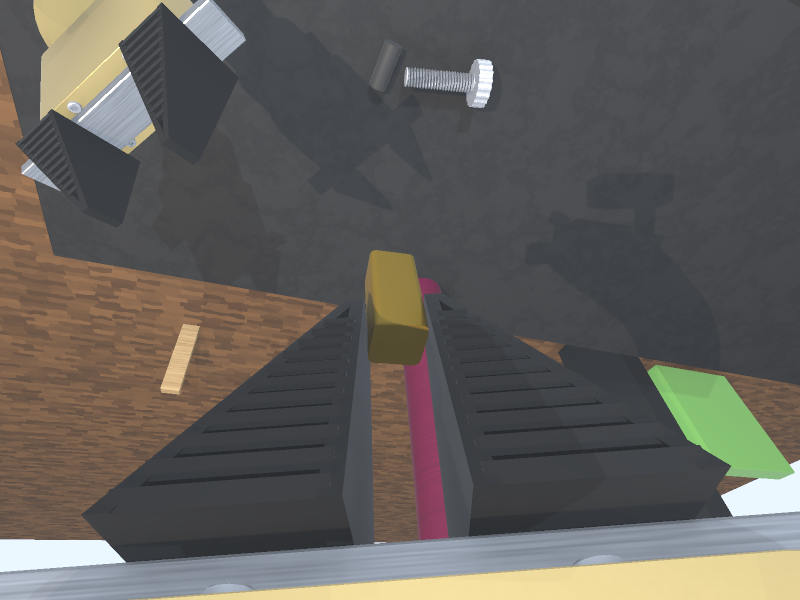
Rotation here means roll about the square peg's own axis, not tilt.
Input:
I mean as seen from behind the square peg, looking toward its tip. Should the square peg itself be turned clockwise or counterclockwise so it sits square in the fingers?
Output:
counterclockwise

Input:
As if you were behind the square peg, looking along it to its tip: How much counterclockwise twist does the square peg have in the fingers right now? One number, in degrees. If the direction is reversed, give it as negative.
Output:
-14

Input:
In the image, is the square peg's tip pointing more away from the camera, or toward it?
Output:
away
